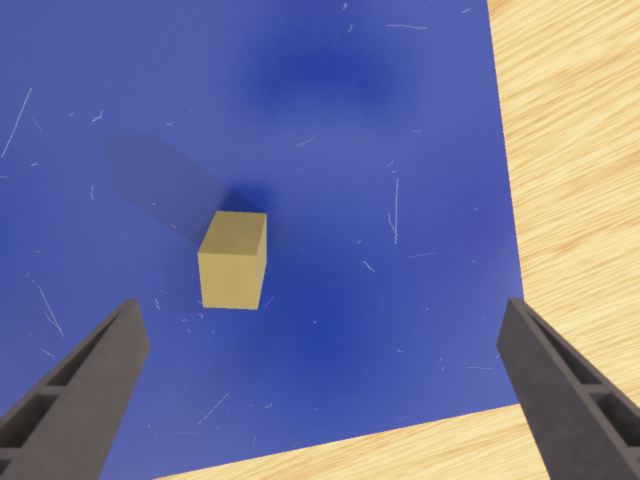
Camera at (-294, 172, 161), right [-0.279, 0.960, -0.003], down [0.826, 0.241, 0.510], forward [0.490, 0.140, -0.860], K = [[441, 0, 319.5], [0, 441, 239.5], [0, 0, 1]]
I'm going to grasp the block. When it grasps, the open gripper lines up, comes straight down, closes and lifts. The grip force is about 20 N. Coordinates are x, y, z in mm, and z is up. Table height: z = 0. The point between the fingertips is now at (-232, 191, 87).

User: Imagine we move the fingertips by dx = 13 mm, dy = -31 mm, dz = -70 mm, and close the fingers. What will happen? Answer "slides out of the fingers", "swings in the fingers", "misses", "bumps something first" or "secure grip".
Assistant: misses

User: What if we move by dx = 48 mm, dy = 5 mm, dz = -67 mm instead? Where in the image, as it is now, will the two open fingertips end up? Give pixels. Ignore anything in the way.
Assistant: (204, 301) and (396, 300)

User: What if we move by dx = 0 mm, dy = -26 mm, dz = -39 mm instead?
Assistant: (100, 212) and (372, 210)
